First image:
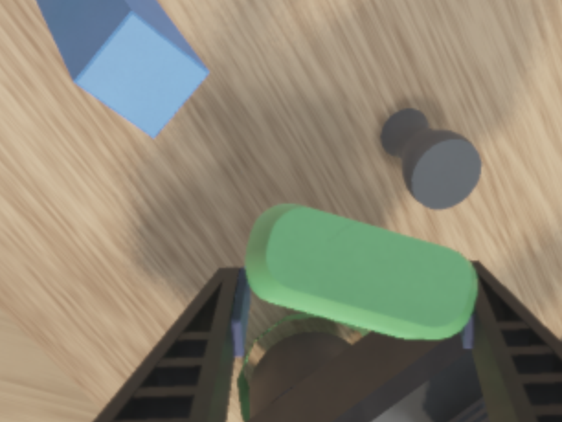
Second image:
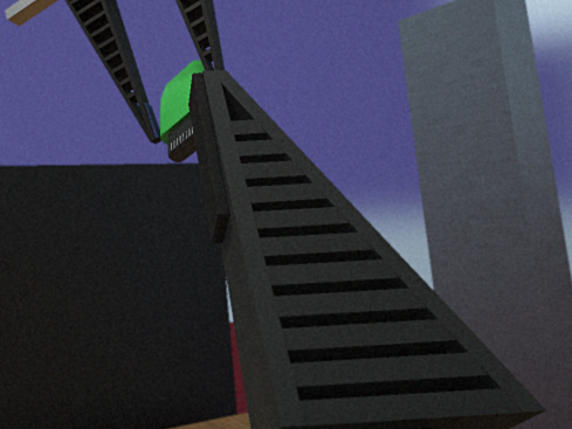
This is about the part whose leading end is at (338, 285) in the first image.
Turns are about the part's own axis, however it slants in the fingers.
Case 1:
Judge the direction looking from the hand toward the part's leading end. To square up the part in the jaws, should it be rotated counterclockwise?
yes
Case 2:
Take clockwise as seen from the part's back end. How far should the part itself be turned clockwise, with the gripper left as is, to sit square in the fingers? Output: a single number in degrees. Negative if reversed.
-17
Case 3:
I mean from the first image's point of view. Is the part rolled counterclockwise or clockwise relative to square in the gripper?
clockwise
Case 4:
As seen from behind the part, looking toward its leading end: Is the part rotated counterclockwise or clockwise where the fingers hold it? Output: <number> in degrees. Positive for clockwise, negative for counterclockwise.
+17
